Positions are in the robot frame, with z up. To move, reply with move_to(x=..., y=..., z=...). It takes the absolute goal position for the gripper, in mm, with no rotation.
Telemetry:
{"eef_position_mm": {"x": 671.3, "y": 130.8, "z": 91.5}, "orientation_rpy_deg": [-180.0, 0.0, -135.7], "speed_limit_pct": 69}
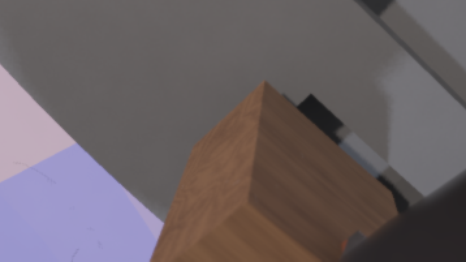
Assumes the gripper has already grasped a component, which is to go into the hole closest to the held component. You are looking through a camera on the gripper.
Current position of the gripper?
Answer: {"x": 671.3, "y": 130.8, "z": 91.5}
